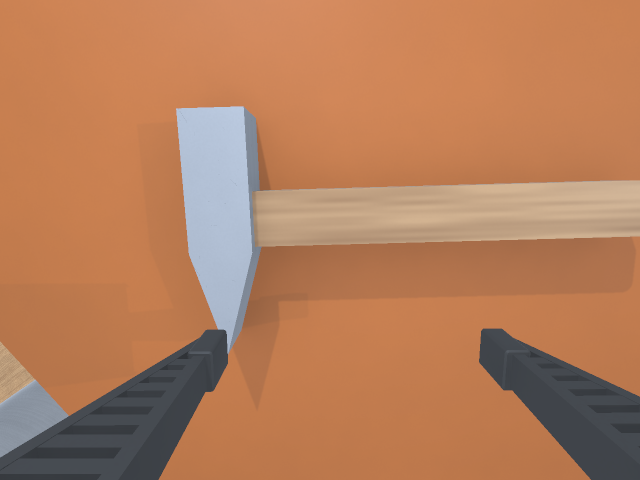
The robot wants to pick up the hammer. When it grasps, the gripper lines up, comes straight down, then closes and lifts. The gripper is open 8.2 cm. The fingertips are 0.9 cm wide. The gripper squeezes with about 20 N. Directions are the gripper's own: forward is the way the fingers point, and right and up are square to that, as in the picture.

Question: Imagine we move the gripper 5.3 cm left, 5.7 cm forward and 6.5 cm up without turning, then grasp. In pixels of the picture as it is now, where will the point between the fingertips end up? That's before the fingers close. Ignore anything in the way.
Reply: [226, 156]

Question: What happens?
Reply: It's held firmly, and lifts cleanly.

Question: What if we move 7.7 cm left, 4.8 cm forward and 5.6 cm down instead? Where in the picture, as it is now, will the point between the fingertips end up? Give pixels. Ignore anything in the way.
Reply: [184, 411]
